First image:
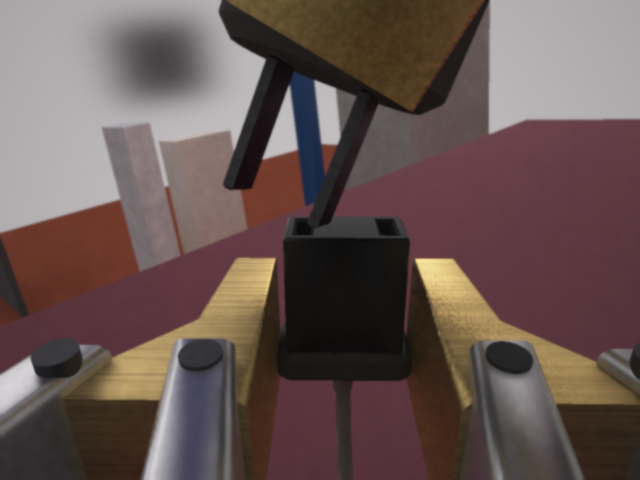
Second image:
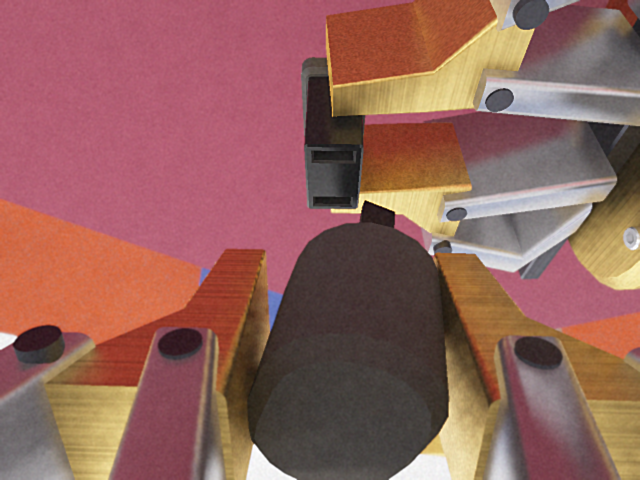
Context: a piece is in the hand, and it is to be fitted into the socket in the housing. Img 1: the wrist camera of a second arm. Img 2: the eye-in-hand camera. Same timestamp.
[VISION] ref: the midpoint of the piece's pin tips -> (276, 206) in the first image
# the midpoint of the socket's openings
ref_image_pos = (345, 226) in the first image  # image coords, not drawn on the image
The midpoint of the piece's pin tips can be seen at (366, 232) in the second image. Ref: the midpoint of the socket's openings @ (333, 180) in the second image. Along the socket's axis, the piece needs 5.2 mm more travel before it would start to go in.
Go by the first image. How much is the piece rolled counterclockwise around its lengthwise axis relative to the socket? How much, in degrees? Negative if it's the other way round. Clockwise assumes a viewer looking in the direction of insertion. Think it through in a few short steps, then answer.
Across its tip, its midline runs from (232, 186) to (323, 227)
Matched to the socket, that would run from (227, 188) to (325, 225)
So it's rolled about 18° clockwise
Answer: -18
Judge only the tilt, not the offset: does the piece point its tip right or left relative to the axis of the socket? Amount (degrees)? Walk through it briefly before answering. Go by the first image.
Tip at (276, 206)
10 mm back along its center line: (302, 137)
If it were straight, that would be at (274, 132)
The difference has a component of 28.4 px right
At about 7.68 px/mm, that's 28.4 / 7.68 = 3.7 mm
Its back end leans asin(3.7 / 10) = 22° that way, so its tip points left
Answer: Left, 22°
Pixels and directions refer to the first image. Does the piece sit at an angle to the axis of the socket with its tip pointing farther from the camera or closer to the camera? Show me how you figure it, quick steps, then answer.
If it were straight, the piece would be seen about 73° from end-on
It's seen about 79° from end-on
Its back end leans 79 - 73 = 6° farther from the camera, so its tip points closer to the camera
Answer: Closer
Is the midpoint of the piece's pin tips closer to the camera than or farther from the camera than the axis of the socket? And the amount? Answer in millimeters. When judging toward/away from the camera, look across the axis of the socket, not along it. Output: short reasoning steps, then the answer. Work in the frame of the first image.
The first image: tip at (276, 206), socket at (345, 226)
The second image: tip at (366, 232), socket at (333, 180)
Let g be the gap along the axis, d the offset away from the first image's camera, and s the offset to the right in the first image
s ≈ -9.9 mm
In the first image it looks 2.5 mm out along the axis: 0.94 g + 0.33 d + 0.02 s = 2.5
In the second image it looks 6.7 mm across the axis (right is positive): -1.0 d - 0.03 s = 6.7
Solving: g = 5.1 mm, d = -6.4 mm
Answer: Closer, 6.4 mm
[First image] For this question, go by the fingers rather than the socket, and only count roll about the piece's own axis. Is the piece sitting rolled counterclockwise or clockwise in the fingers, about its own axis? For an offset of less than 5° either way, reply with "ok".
Clockwise
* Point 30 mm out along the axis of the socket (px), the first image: (348, 9)
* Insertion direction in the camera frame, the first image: [0.00, 0.94, 0.35]
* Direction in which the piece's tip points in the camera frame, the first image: [-0.36, 0.91, 0.21]
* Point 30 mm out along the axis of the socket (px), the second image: (331, 328)
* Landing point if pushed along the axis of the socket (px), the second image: (365, 212)
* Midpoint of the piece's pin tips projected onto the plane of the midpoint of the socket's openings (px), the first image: (278, 242)
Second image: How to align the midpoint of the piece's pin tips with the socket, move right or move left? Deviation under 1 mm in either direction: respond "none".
Left
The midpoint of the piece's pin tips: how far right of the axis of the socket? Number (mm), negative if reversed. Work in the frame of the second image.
6.3
